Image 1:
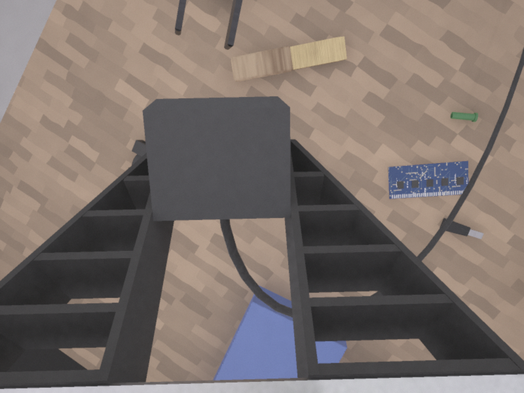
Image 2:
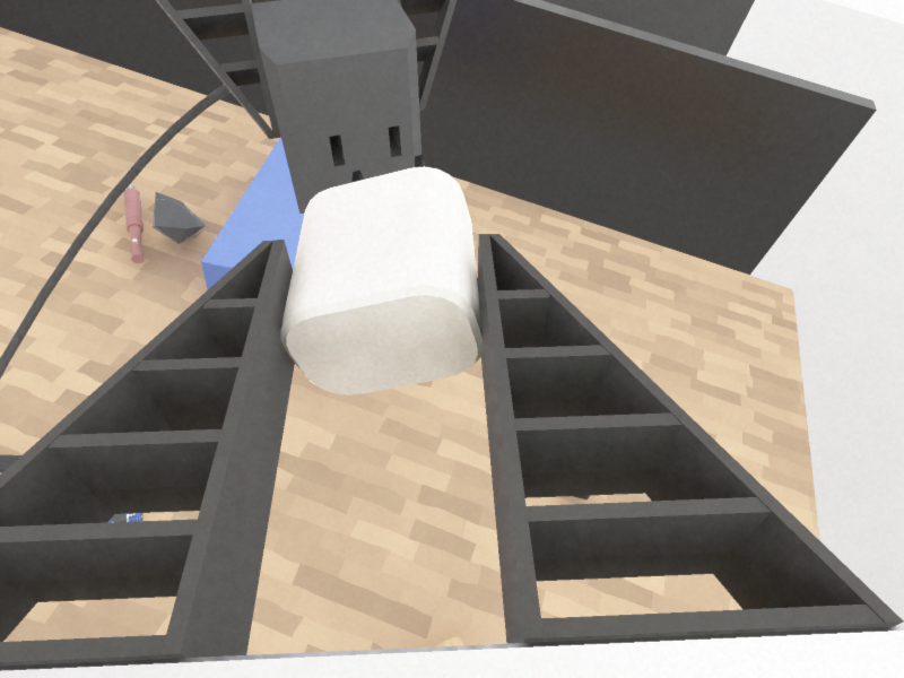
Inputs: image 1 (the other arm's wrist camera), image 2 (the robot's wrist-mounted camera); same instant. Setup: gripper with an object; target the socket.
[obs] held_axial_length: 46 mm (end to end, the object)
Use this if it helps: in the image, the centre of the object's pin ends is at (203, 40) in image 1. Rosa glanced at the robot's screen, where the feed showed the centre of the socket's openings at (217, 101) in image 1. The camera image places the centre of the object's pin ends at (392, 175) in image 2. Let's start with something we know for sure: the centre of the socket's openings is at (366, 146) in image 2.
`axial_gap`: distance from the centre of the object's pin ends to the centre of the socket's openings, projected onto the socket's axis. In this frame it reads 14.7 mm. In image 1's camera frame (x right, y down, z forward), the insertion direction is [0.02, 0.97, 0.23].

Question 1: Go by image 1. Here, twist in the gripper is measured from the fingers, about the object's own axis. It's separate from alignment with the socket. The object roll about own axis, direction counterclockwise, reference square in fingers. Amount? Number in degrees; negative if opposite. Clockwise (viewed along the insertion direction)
14
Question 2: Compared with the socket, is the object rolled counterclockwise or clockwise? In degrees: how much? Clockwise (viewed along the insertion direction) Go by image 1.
14 degrees counterclockwise
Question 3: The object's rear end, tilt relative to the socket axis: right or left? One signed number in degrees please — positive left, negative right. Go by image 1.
-14
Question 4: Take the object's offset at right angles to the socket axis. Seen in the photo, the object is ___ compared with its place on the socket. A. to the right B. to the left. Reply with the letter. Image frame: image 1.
B
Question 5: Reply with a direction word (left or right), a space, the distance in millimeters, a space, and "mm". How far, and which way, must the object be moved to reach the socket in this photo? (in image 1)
right 2.7 mm
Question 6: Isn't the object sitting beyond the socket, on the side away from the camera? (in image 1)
No
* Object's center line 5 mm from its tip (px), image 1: (207, 19)
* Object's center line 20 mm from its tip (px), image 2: (389, 239)
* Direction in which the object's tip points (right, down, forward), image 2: [-0.04, -0.75, 0.66]
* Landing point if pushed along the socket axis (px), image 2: (377, 138)
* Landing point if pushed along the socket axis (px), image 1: (206, 101)
